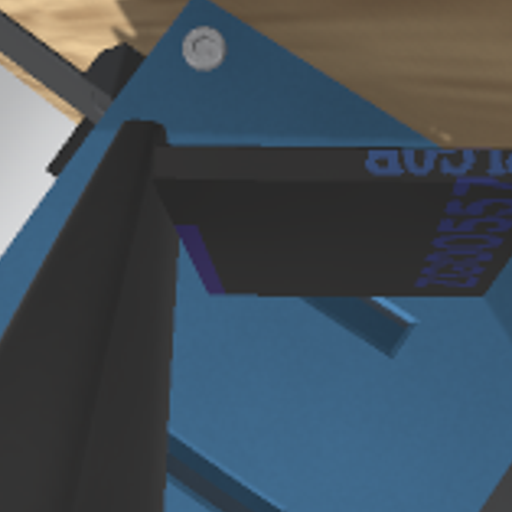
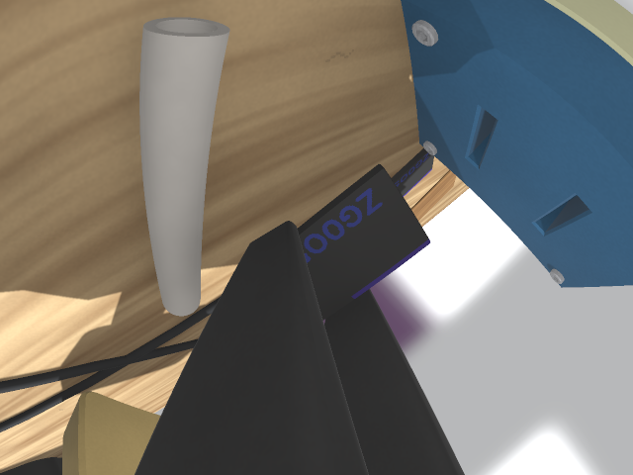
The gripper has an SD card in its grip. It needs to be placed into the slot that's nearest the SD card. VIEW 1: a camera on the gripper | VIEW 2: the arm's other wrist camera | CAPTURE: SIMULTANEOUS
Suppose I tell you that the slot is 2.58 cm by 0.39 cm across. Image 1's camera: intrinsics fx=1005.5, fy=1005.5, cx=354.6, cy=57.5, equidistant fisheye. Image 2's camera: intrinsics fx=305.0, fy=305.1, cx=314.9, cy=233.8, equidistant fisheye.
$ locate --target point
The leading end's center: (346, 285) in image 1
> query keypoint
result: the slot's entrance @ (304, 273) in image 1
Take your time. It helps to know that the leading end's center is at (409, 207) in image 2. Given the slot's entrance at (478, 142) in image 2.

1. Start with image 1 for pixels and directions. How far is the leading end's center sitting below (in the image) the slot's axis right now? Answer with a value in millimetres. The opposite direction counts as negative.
4
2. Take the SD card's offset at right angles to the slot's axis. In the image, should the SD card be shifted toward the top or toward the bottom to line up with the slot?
Toward the top
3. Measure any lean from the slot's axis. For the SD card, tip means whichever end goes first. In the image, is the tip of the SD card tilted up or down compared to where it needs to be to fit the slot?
down
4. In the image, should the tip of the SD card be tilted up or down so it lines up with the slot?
up
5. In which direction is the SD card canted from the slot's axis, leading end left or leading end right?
Left
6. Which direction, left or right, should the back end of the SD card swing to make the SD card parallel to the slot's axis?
Left
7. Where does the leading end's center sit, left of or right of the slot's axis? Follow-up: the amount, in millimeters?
5 mm right
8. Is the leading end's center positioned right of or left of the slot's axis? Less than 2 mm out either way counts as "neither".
Right
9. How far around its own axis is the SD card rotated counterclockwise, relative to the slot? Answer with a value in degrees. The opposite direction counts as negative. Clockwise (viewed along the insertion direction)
34
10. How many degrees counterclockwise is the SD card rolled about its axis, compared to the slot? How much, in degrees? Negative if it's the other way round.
34
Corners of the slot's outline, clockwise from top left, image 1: (221, 196), (410, 322), (391, 351), (202, 224)
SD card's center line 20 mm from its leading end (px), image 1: (352, 221)
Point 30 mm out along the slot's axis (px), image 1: (280, 230)
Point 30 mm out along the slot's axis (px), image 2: (391, 230)
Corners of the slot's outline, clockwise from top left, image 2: (479, 107), (494, 119), (477, 167), (466, 158)
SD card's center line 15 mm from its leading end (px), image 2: (350, 251)
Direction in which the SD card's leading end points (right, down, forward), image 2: [0.77, -0.60, -0.20]
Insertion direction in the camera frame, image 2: [0.71, -0.69, -0.14]
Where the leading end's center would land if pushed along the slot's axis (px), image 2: (484, 129)
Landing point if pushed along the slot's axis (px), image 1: (351, 309)
